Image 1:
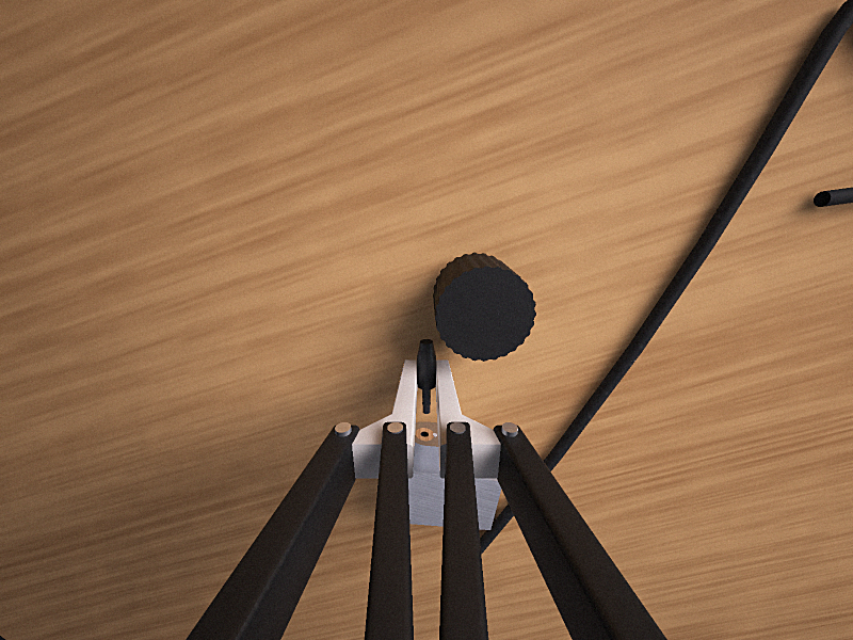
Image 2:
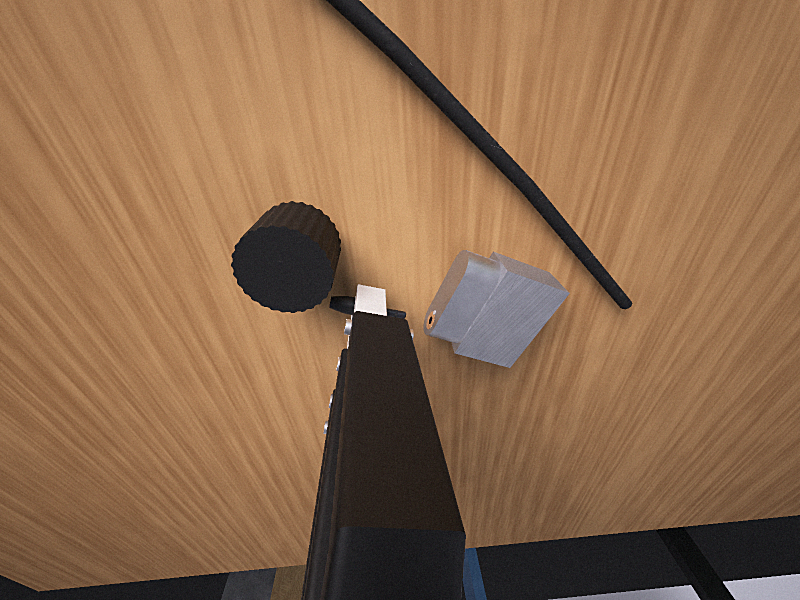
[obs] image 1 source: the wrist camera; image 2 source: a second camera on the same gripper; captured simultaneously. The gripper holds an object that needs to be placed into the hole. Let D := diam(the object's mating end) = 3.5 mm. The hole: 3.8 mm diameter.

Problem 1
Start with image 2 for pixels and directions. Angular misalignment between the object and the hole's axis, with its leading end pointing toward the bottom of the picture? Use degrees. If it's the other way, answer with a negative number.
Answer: -6
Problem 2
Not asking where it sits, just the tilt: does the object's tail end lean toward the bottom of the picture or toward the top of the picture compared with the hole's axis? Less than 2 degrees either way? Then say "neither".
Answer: down
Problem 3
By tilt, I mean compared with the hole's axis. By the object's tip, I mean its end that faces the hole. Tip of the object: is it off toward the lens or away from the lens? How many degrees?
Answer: Toward the lens, 4°
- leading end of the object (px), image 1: (426, 412)
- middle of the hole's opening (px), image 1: (424, 434)
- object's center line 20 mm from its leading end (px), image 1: (426, 372)
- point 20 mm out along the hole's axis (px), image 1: (430, 397)
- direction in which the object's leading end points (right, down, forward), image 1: [0.00, 0.94, 0.35]
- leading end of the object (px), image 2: (405, 315)
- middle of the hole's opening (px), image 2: (430, 320)
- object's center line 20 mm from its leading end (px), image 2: (362, 307)
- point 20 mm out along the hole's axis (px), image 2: (390, 308)
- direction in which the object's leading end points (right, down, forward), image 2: [0.97, 0.18, 0.19]
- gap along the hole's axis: 12.6 mm
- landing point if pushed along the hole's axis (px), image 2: (430, 322)
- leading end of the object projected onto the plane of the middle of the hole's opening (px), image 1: (423, 435)
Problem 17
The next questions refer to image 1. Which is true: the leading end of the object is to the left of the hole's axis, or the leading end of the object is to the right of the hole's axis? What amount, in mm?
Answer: 0.6 mm left
